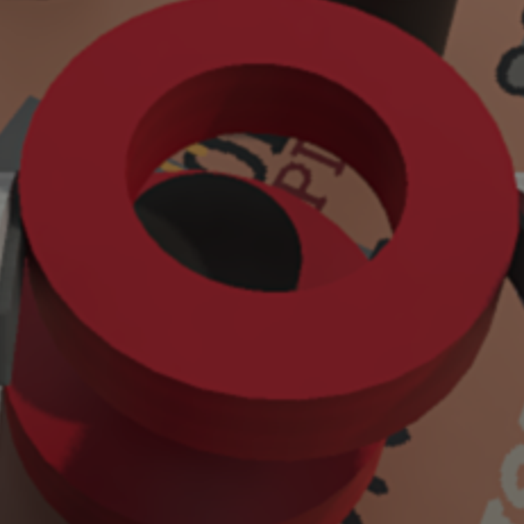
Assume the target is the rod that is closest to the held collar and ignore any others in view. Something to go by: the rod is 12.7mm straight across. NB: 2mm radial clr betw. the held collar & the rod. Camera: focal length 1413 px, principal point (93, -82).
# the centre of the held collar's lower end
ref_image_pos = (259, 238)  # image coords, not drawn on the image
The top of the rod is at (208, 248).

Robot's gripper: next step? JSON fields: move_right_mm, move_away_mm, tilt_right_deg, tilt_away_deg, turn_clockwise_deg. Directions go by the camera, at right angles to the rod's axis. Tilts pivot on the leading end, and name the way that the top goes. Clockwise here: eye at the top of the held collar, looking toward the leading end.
{"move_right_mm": -3.2, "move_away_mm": 3.1, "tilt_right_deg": 2, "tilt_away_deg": 0, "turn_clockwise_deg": 0}
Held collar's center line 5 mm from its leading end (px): (263, 191)
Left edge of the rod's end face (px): (116, 235)
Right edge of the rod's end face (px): (302, 262)
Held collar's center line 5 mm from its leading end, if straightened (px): (266, 191)
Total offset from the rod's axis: 4 mm
